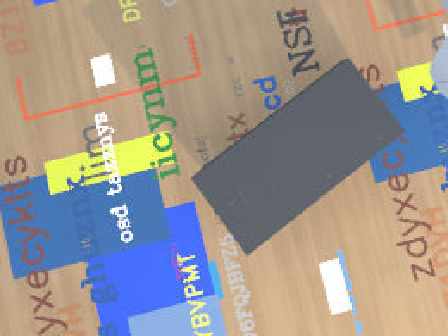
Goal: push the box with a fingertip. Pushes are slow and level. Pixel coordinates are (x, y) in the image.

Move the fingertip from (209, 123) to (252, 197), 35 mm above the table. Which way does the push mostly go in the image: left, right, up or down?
down

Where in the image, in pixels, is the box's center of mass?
(297, 150)

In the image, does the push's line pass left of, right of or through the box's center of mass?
Left of it

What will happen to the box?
It slides, and turns counterclockwise by about 35° (seen from above).
